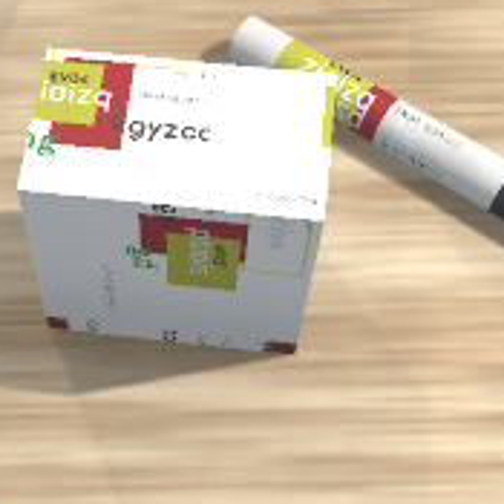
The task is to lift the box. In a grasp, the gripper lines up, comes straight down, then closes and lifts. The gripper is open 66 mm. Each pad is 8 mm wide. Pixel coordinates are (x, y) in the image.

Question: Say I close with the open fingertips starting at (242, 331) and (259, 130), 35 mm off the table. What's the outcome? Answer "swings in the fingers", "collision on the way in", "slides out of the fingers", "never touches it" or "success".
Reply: success
